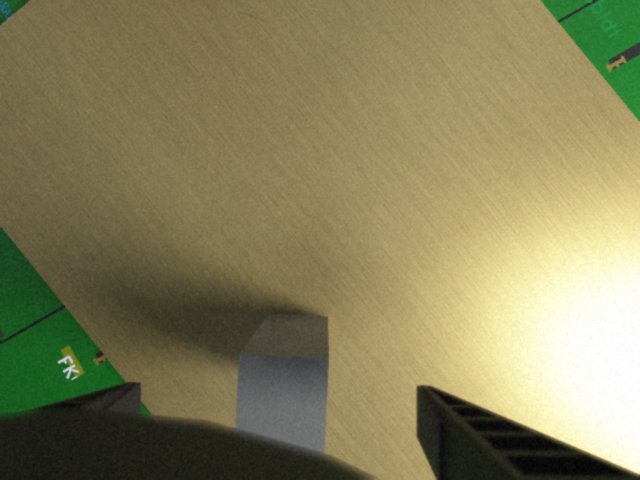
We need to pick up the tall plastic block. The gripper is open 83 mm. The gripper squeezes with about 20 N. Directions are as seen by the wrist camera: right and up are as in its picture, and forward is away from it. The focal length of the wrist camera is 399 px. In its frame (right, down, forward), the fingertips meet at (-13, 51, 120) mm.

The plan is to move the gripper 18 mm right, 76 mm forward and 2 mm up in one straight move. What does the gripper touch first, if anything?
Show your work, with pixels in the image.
Path of the gripper's tip: (278, 409) to (330, 338)
Height above the table: 91 mm to 15 mm
Nothing is in the way.
Answer: Nothing
